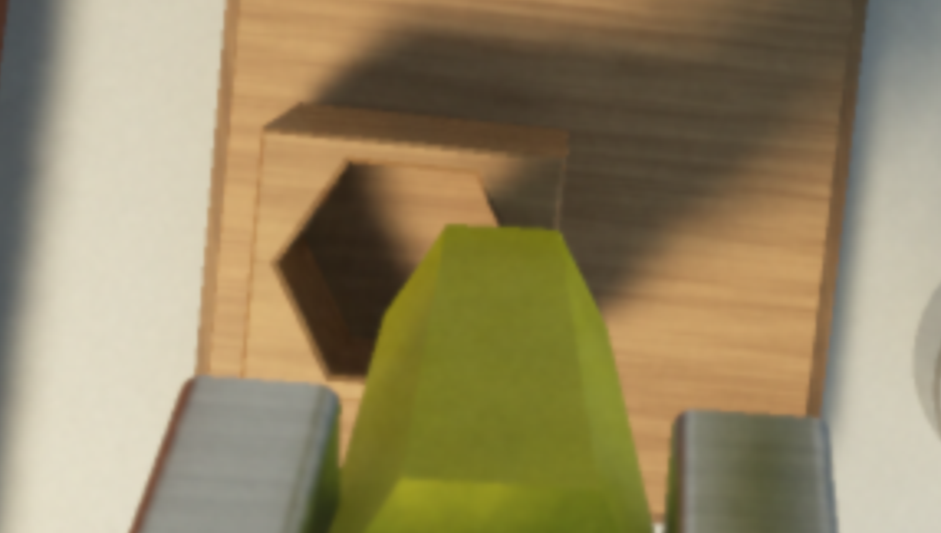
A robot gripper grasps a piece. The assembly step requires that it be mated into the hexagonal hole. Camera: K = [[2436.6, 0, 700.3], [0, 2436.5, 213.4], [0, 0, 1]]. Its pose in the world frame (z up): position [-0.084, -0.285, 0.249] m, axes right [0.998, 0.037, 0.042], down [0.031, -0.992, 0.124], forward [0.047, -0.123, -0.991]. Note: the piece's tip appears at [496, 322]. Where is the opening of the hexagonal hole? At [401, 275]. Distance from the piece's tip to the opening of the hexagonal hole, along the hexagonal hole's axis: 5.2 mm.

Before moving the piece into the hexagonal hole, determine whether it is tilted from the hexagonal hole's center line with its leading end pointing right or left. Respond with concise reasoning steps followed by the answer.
Leading end at [496, 322]
50 mm back along its center line: [493, 454]
If it were straight, that would be at [465, 449]
The difference has a component of 27.9 px right
At about 15.22 px/mm, that's 27.9 / 15.22 = 1.8 mm
Its back end leans asin(1.8 / 50) = 2° that way, so its leading end points left
So: left
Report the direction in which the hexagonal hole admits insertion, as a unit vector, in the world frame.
[0.00, 0.00, -1.00]
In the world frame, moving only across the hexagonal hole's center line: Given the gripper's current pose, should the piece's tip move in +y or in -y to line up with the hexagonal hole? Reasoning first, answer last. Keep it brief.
Move right ≈ -8.5 mm, along [1.00, 0.04, 0.00]
Move down in the image ≈ -3.3 mm, along [0.04, -1.00, 0.00]
y: -8.5 × 0.04 + -3.3 × -1.0 = 3.0 mm
So: +y
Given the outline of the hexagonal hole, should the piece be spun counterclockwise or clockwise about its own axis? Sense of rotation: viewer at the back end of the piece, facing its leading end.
clockwise
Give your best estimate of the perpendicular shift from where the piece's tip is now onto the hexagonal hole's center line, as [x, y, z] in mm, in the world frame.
[-8.6, 3.0, 0.0]
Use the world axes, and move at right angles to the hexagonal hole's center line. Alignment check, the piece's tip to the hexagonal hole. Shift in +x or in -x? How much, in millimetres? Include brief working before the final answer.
Move right ≈ -8.5 mm, along [1.00, 0.04, 0.00]
Move down in the image ≈ -3.3 mm, along [0.04, -1.00, 0.00]
x: -8.5 × 1.0 + -3.3 × 0.04 = -8.6 mm
So: -x, 8.6 mm
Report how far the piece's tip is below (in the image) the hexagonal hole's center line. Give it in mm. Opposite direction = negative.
3.3
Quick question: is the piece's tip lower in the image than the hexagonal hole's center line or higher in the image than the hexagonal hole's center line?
lower
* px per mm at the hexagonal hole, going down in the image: 11.2
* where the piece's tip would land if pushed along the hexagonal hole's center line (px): [499, 312]
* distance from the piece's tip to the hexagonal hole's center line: 9.1 mm
